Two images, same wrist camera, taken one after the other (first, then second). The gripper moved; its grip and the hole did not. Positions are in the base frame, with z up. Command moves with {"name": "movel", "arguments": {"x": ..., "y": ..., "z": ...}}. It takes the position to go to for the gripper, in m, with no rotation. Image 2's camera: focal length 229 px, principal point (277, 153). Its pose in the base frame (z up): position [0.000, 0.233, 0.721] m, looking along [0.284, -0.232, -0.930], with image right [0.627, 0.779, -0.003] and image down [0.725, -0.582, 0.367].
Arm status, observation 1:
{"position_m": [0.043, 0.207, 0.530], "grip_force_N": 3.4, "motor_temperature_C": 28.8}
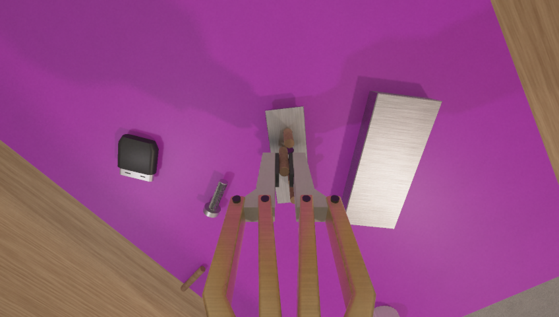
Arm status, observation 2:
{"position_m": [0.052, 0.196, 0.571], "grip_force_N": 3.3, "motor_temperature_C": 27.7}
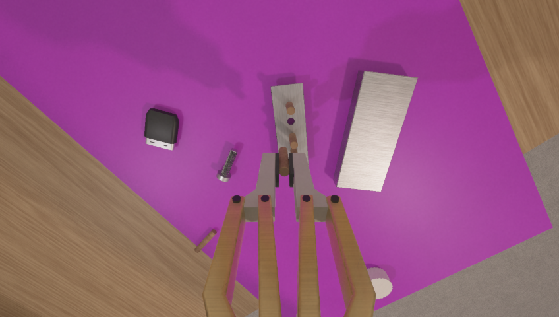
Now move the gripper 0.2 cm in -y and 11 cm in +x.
{"name": "movel", "arguments": {"x": 0.162, "y": 0.194, "z": 0.571}}

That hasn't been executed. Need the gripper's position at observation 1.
[0.043, 0.207, 0.530]
